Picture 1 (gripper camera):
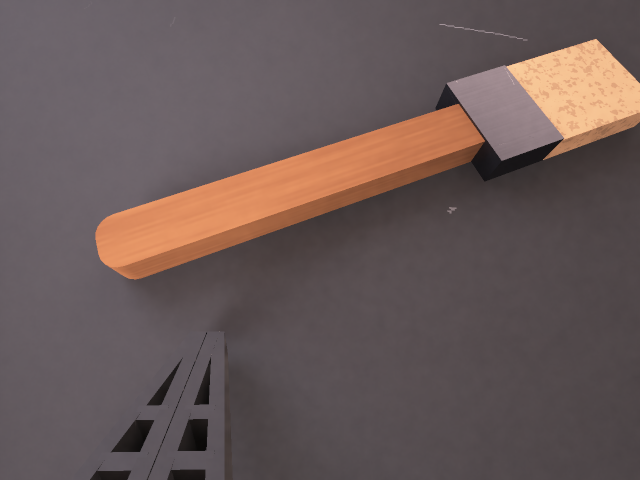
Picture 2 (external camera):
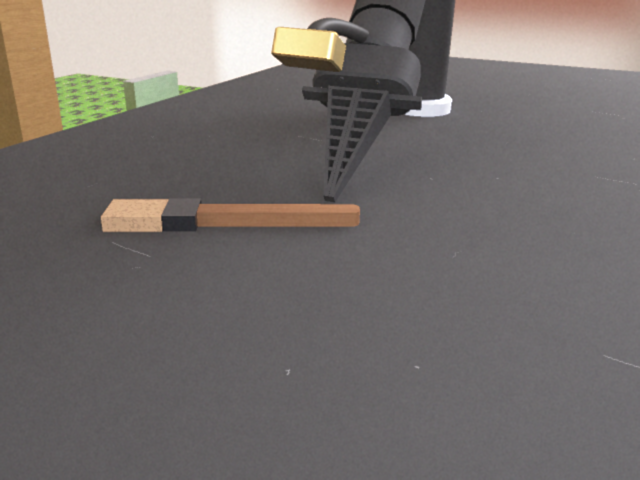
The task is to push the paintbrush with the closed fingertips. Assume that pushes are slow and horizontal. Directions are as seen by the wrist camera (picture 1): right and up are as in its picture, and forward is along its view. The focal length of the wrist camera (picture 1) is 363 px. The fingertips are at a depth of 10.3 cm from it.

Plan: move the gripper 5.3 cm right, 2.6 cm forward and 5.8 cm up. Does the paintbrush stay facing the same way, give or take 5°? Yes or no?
No

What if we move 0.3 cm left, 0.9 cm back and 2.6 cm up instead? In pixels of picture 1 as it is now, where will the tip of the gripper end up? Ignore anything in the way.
(185, 253)

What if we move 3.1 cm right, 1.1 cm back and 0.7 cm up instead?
(318, 327)
